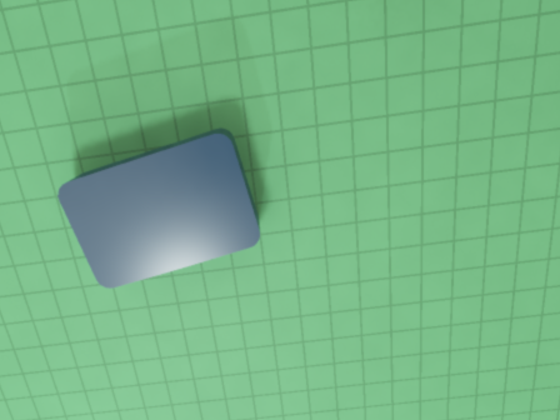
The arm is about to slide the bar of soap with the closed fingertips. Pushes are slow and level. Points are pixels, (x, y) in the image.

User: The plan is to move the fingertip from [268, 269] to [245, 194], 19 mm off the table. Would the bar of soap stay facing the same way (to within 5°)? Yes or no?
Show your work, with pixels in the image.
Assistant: In the image, it goes mostly up.
The center of mass is at [164, 209].
The push's line passes right of the center of mass.
Pushing up, right of the center of mass, turns it counterclockwise.
Answer: No
